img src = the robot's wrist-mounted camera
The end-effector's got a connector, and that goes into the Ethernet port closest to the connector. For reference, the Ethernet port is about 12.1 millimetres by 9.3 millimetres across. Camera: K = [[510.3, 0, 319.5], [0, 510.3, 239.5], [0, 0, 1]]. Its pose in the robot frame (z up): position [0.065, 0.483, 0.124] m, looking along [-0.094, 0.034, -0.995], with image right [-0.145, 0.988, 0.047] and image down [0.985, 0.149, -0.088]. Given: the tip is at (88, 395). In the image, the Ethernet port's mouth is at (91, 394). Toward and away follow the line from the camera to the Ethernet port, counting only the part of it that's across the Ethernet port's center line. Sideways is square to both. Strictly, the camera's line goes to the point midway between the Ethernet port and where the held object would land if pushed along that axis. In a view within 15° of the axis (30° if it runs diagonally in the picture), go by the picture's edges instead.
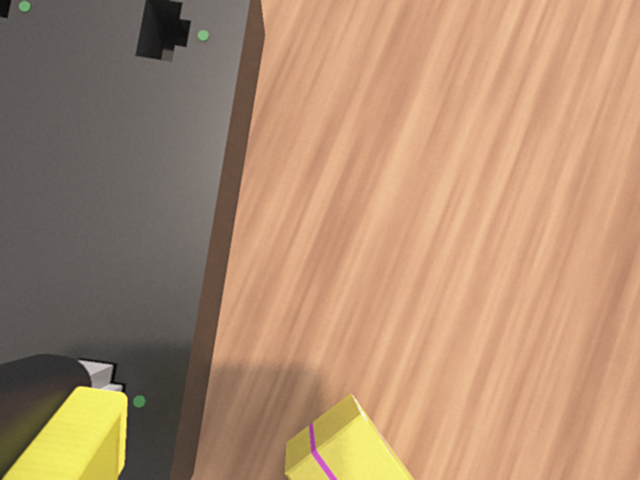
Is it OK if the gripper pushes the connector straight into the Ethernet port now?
Yes. It's lined up and straight, so slide it straight in.
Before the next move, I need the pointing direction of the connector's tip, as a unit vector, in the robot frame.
[0.00, 0.00, -1.00]
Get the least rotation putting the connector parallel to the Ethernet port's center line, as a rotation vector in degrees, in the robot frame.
[0, 0, 0]
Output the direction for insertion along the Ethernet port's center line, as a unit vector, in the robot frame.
[0.00, 0.00, -1.00]
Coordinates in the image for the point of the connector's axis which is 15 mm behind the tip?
(47, 417)
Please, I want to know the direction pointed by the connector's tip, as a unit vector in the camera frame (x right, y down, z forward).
[-0.05, 0.09, 1.00]
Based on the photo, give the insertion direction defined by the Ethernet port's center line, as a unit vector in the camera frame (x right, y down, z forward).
[-0.05, 0.09, 1.00]
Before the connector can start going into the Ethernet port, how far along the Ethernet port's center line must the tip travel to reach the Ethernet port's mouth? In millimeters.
1.3 mm
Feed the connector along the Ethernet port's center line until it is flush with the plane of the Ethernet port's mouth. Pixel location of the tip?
(91, 394)
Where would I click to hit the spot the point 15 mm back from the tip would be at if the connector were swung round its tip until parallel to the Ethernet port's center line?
(47, 417)
